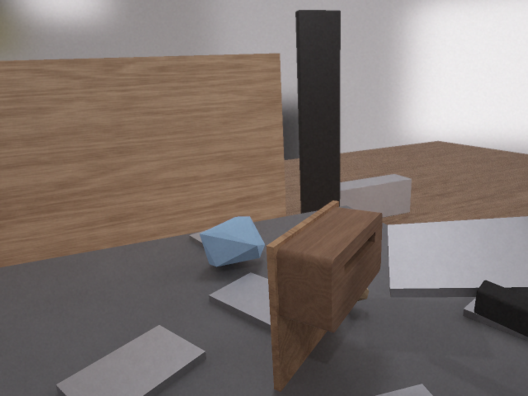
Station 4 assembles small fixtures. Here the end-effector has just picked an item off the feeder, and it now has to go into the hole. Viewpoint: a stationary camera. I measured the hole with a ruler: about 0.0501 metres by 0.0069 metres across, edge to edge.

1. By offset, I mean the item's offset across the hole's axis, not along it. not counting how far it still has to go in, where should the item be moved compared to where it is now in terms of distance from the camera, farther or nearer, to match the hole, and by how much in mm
farther, 6.6 mm
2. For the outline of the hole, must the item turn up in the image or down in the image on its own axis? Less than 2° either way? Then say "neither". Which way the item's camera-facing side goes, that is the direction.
up
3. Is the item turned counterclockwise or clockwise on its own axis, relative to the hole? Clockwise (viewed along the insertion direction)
counterclockwise
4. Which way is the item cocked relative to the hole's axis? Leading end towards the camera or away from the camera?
towards
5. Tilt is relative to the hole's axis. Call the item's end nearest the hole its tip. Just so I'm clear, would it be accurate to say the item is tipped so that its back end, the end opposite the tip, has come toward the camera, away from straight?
No
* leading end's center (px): (388, 258)
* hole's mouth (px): (361, 252)
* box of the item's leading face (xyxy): [387, 225, 390, 297]
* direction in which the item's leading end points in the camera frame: [-0.94, 0.09, 0.33]
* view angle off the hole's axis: 73°
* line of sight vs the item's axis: 88°
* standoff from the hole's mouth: 16.9 mm
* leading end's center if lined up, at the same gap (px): (391, 258)
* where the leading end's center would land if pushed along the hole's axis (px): (357, 252)
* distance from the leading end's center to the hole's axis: 6.6 mm
